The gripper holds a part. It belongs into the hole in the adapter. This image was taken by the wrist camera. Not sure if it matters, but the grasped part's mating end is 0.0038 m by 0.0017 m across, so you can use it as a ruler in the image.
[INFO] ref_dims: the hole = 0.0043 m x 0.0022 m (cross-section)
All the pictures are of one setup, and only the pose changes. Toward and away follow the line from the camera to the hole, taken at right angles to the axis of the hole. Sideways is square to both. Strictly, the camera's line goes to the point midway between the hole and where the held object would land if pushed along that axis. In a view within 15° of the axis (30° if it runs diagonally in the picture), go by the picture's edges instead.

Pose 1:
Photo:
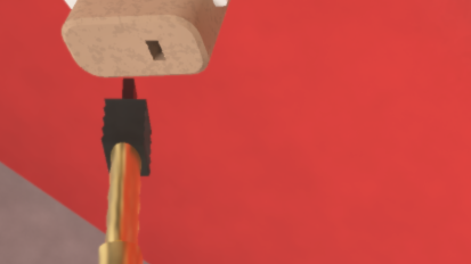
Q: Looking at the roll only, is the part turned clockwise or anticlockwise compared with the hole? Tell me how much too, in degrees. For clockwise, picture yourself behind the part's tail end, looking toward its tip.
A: clockwise, 14°
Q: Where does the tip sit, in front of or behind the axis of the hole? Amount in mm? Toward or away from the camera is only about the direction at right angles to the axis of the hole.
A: in front, 0.6 mm
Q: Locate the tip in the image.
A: (130, 86)

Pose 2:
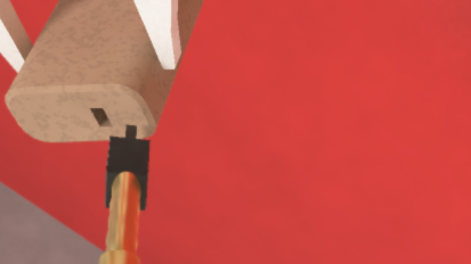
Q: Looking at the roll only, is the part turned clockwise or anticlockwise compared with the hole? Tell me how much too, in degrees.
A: clockwise, 22°
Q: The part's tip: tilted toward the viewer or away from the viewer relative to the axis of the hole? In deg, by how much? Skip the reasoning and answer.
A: away, 15°
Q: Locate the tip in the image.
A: (131, 133)

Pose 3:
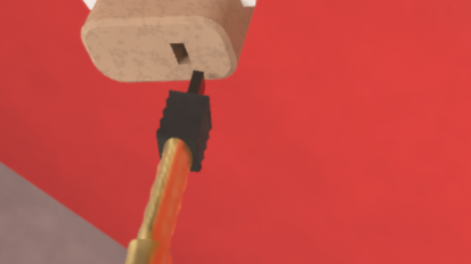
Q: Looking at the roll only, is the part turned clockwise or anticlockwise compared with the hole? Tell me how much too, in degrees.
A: clockwise, 15°
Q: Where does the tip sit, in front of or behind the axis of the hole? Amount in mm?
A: behind, 1.7 mm
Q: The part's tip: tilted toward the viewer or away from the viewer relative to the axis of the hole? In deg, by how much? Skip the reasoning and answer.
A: toward, 4°
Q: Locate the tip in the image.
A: (199, 78)

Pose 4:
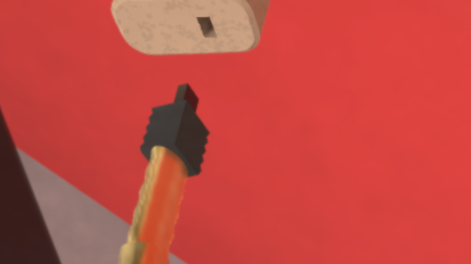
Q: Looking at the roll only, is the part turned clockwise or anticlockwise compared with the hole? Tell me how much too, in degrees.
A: anticlockwise, 11°
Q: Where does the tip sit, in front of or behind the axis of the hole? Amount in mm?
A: behind, 5.8 mm
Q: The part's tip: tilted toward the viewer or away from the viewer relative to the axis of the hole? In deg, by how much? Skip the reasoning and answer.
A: away, 2°
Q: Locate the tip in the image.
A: (188, 91)

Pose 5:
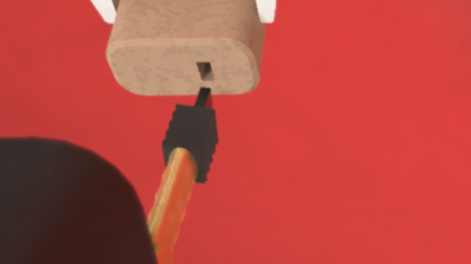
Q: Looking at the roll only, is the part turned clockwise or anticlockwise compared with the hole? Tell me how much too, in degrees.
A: clockwise, 8°
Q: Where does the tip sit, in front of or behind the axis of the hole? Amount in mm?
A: behind, 2.0 mm
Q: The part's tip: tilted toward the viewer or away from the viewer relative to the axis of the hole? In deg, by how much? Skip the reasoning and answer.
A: away, 3°
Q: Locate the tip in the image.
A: (206, 95)
